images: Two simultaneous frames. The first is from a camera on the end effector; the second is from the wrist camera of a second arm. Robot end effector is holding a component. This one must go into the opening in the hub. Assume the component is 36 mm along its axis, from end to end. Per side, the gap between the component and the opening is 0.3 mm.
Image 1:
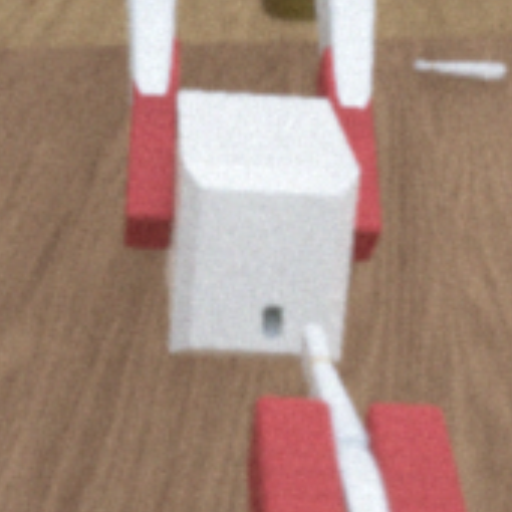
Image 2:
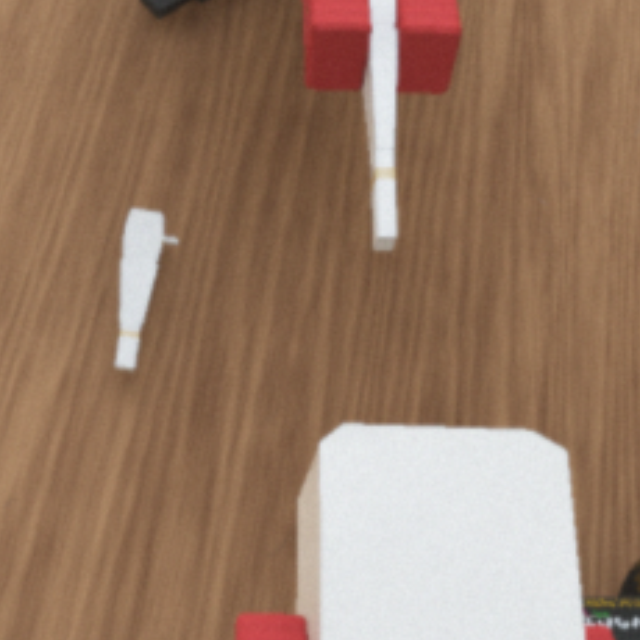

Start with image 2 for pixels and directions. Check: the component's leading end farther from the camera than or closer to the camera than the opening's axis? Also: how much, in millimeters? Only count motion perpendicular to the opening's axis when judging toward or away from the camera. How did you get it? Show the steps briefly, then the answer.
Image 2: leading end at (384, 243), opening at (391, 469)
Image 1: leading end at (311, 341), opening at (272, 322)
Let g be the gap along the axis, d the offset away from image 2's camera, and s the offset to the right in image 2
s ≈ 0.1 mm
In image 2 it looks 22.3 mm out along the axis: 0.98 g - 0.22 d = 22.3
In image 1 it looks 2.6 mm out along the axis: 0.47 g + 0.81 d - 0.36 s = 2.6
Solving: g = 20.8 mm, d = -8.8 mm
So: closer, 8.8 mm
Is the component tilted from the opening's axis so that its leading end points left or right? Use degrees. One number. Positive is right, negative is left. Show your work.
Leading end at (384, 243)
20 mm back along its center line: (379, 74)
If it were straight, that would be at (379, 74)
The difference has a component of 0.0 px left
At about 9.32 px/mm, that's 0.0 / 9.32 = 0.0 mm
Its tail end leans asin(0.0 / 20) = 0° that way
So: 0
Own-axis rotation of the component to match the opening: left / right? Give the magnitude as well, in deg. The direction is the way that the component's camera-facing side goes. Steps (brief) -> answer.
Across its leading end, its midline runs from (375, 243) to (394, 243)
Matched to the opening, that would run from (375, 243) to (394, 243)
So it's rolled about 0°
So: 0°
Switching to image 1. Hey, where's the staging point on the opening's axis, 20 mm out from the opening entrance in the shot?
(289, 413)
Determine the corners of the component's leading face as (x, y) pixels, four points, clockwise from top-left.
(303, 323), (322, 325), (318, 359), (299, 358)
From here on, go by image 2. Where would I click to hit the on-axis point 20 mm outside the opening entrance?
(385, 284)
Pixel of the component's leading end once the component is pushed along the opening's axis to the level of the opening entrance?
(391, 448)
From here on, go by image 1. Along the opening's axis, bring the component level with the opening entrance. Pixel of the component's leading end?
(289, 255)
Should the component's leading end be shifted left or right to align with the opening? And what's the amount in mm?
left, 3.7 mm
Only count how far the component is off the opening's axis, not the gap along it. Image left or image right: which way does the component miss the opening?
Image right
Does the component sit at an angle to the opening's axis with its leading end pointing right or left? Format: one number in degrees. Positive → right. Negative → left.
0
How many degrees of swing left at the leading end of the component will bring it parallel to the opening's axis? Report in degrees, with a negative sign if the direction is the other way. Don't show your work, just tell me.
0
